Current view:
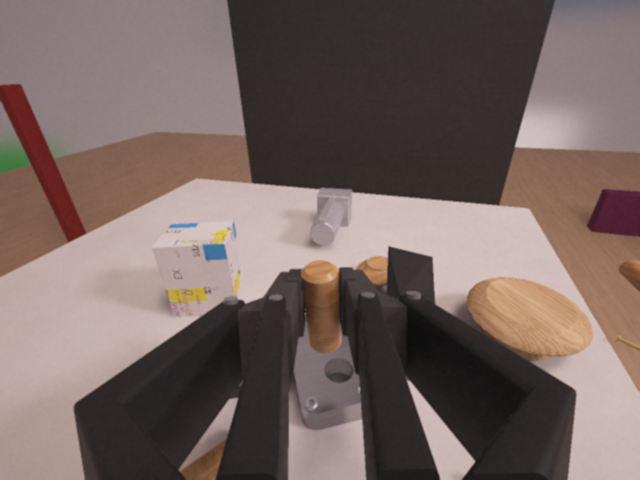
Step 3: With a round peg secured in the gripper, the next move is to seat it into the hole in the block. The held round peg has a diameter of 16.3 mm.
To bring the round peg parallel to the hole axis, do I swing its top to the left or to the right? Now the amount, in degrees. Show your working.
Tip at [325, 342]
30 mm back along its center line: [321, 297]
If it were straight, that would be at [324, 296]
The difference has a component of 2.9 px to the left
At about 2.19 px/mm, that's 2.9 / 2.19 = 1.3 mm
Its top leans asin(1.3 / 30) = 2° that way, so its tip points to the right
Final answer: Right, 2°

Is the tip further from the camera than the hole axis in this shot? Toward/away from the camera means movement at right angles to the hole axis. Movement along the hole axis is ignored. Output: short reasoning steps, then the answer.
Tip at [325, 342], hole at [338, 369]
Gap along the axis ≈ 31.0 mm
Pushed straight in, it lands at [326, 382]
Its miss has a component of 13.0 px nearer to the camera
Scale that way ≈ 1.54 px/mm
Offset = 13.0 / 1.54 = 8.4 mm
Final answer: No

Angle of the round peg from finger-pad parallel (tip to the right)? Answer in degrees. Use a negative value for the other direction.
+3
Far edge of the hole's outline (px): [338, 358]
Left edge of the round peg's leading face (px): [313, 343]
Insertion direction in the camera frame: [0.03, 0.87, 0.49]
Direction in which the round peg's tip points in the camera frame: [0.07, 0.86, 0.51]
